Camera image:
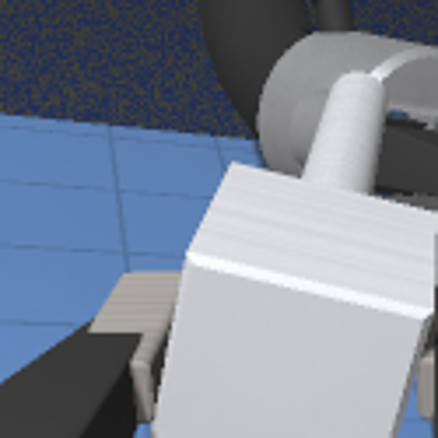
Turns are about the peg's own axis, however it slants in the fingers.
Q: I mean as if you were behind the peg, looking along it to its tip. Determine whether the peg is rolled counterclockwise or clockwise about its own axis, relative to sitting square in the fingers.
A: Clockwise

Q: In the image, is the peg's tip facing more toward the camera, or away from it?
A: Away
